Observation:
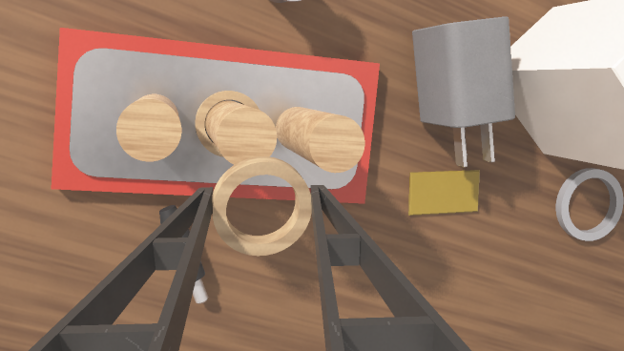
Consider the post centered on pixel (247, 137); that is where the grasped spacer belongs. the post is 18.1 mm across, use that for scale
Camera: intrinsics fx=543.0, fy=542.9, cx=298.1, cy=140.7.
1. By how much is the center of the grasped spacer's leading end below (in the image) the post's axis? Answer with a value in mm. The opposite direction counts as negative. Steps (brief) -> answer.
Leading end at (260, 202), post at (247, 137)
Gap along the axis ≈ 20.1 mm
Pushed straight on, it lands at (249, 188)
Its miss has a component of 50.6 px toward the bottom of the picture
Scale that way ≈ 3.28 px/mm
Offset = 50.6 / 3.28 = 15.4 mm
So: 15.4

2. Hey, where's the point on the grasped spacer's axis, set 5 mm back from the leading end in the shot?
(263, 209)

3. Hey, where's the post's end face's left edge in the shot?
(216, 138)

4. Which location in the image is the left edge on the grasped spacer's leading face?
(211, 205)

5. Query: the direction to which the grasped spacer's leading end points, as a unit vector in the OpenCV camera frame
[-0.22, -0.26, 0.94]

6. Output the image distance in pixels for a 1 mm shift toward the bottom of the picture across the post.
3.3
